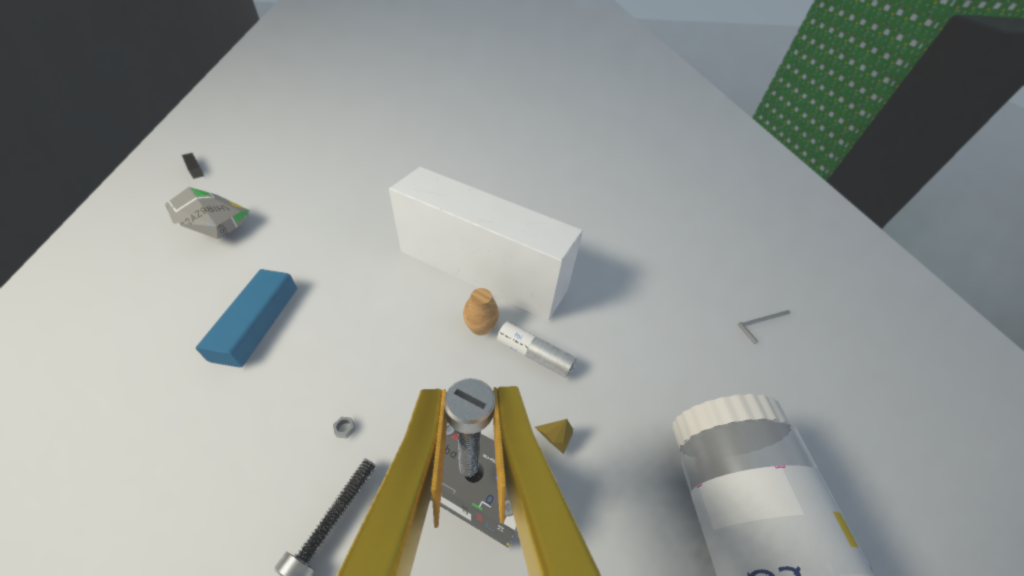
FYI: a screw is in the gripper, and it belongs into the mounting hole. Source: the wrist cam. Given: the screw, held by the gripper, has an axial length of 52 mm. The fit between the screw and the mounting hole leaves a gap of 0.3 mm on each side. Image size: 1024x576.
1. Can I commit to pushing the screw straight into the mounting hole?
No. Tilt the screw's rear end 3° closer to the camera, pivoting on its tip. Shift the screw 2.1 mm right and 2.1 mm farther from the camera. Then guide it straight in.
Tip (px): (468, 466)
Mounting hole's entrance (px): (473, 471)
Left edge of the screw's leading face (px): (458, 467)
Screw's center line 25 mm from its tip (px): (469, 438)
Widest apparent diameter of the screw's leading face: 20 px
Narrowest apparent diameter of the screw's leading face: 19 px
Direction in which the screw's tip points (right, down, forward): [-0.09, 0.71, 0.70]
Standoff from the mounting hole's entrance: 14.0 mm
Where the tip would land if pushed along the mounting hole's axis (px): (469, 477)
